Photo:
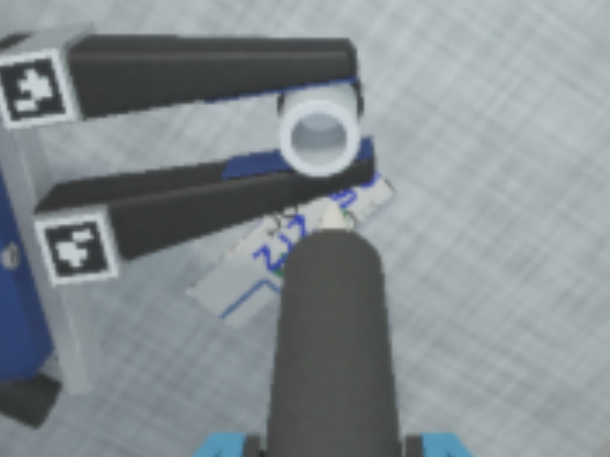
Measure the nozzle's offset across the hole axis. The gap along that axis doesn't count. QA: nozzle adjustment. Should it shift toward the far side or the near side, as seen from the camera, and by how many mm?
Near side, 7.6 mm
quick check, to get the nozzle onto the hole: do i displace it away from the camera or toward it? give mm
toward the camera, 7.6 mm
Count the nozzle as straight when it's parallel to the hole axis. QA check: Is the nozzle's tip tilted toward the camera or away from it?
The tip is tilted 3° toward the camera.
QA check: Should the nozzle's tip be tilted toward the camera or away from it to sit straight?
The tip should be tilted 3° away from the camera.
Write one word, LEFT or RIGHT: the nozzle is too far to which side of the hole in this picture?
RIGHT
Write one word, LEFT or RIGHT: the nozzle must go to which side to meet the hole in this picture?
LEFT
